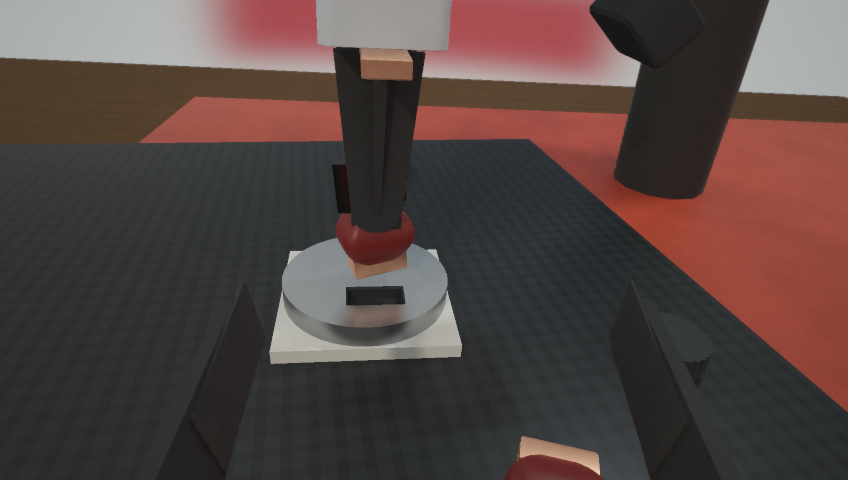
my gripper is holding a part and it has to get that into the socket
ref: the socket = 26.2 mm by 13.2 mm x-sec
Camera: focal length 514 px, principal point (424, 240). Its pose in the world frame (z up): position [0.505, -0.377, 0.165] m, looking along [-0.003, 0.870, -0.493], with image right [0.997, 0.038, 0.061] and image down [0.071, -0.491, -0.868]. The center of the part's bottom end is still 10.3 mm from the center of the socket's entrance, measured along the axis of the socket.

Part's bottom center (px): (378, 267)
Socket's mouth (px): (375, 295)
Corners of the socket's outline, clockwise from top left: (348, 288), (401, 287), (403, 302), (347, 304)
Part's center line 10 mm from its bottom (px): (376, 249)
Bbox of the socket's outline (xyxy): [347, 287, 403, 304]
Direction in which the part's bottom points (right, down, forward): [0.03, 0.88, 0.47]
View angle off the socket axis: 54.1°
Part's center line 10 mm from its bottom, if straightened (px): (378, 250)
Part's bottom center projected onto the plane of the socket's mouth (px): (377, 285)
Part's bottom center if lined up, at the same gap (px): (375, 277)
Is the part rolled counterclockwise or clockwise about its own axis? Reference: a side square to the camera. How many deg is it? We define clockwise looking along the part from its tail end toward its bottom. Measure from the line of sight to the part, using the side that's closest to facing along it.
15.7° counterclockwise
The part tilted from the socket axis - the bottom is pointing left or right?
Right
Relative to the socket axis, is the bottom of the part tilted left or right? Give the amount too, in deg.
5.1° right
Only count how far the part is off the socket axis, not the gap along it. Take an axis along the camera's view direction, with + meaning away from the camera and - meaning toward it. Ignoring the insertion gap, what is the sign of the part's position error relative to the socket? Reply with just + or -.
+
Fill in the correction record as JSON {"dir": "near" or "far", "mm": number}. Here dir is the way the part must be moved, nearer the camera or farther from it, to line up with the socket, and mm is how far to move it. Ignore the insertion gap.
{"dir": "near", "mm": 8.7}
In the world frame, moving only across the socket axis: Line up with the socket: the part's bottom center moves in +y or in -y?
-y
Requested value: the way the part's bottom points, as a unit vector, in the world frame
[0.09, -0.02, -1.00]
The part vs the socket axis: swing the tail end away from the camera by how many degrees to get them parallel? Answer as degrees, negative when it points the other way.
-1.9
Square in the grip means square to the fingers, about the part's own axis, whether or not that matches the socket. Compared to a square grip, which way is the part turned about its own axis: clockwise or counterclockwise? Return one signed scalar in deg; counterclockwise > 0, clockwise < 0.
16.0
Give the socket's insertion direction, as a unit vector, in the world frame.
[0.00, 0.00, -1.00]
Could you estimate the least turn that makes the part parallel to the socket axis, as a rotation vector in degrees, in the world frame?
[1, 5, 0]
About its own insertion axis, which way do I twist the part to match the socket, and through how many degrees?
Clockwise, through 15.9 degrees.
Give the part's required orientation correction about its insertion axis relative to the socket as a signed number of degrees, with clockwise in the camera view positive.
15.9°
